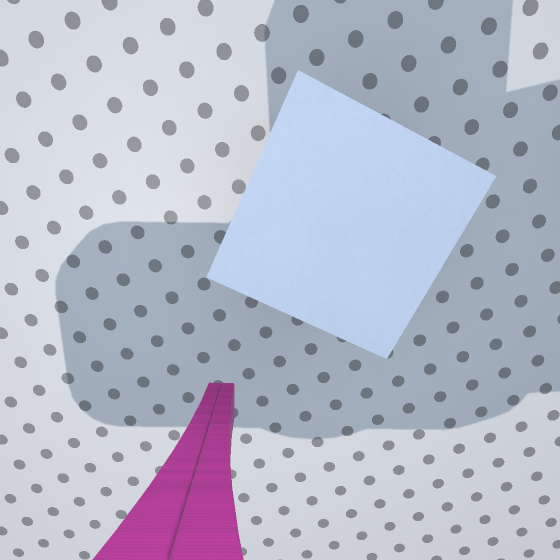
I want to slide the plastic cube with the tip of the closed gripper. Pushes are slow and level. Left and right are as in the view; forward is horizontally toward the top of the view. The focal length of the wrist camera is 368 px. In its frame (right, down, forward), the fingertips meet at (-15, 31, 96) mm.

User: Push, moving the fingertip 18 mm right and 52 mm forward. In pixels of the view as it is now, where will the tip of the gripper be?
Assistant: (293, 193)

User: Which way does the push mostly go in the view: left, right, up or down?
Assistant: up

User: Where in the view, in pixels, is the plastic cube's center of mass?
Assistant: (331, 219)

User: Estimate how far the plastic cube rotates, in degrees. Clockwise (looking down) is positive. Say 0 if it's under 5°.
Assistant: 33
